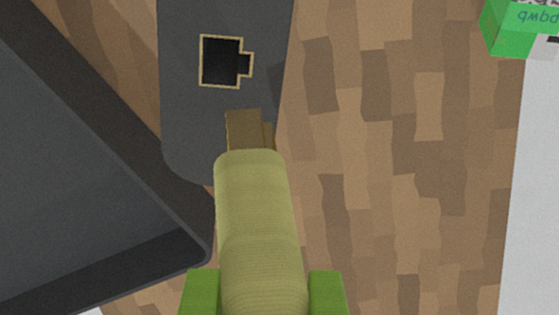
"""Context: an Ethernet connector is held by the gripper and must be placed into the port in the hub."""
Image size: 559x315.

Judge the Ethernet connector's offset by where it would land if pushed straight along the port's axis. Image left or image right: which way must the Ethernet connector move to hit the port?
Image left

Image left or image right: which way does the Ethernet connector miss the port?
Image right

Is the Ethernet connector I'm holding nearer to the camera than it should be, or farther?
It's farther than it should be.

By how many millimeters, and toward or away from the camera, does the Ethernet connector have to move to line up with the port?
9.8 mm toward the camera.

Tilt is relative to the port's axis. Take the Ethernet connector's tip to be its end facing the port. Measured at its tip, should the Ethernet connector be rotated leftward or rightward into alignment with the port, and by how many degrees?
Rightward, 6°

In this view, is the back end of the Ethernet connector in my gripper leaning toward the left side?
No

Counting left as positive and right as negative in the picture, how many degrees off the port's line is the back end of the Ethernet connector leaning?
-6°

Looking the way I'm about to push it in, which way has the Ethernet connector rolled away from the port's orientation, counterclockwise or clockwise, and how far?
Counterclockwise, 4°.

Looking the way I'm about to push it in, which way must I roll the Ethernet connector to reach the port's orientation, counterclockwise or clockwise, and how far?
Clockwise, 4°.

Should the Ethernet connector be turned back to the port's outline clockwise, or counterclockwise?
clockwise

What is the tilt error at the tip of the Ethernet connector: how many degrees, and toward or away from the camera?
11° away from the camera

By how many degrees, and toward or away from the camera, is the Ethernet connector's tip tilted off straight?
11 degrees, away from the camera.
